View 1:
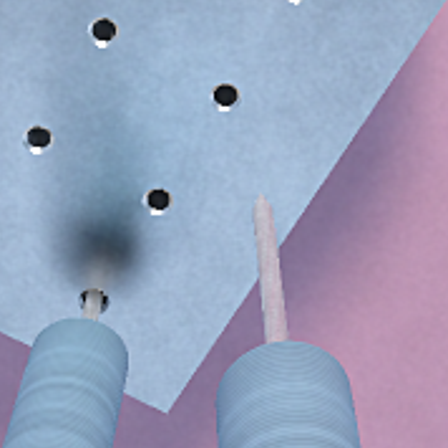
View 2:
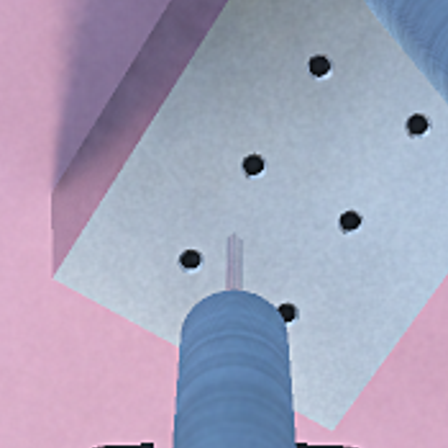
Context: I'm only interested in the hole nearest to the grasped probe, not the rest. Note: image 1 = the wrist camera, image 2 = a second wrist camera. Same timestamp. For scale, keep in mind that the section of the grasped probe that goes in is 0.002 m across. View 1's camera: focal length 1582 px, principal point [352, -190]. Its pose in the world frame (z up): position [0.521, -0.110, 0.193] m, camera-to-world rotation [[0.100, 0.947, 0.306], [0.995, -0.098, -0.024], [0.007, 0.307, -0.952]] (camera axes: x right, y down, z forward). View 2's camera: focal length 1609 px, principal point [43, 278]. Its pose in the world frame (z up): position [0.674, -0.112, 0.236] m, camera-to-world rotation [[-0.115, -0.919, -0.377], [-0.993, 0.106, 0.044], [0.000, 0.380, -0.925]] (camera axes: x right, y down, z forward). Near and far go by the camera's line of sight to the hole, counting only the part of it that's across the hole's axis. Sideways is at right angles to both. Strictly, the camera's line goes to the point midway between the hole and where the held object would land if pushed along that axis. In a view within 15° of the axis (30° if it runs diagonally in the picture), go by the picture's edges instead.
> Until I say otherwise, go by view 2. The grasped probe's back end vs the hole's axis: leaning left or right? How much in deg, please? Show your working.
Leading end at [233, 234]
50 mm back along its center line: [234, 428]
If it were straight, that would be at [294, 431]
The difference has a component of 55.9 px left
At about 11.08 px/mm, that's 55.9 / 11.08 = 5.0 mm
Its back end leans asin(5.0 / 50) = 6° that way, so its leading end points right
Answer: 6° left
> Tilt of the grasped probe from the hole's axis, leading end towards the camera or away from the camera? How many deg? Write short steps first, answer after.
Leading end at [233, 234]
50 mm back along its center line: [234, 428]
If it were straight, that would be at [294, 431]
The difference has a component of 19.3 px towards the camera
At about 9.82 px/mm, that's 19.3 / 9.82 = 2.0 mm
Its back end leans asin(2.0 / 50) = 2° that way, so its leading end points away from the camera
Answer: 2° away
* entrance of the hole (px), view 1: [225, 97]
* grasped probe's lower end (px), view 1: [260, 194]
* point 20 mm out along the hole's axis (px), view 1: [211, 193]
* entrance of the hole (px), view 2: [254, 166]
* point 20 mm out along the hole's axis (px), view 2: [274, 219]
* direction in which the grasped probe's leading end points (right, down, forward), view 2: [0.11, -0.38, 0.92]
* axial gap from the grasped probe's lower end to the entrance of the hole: 21.9 mm
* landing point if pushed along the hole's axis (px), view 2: [215, 175]
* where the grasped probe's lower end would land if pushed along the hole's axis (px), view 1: [270, 88]
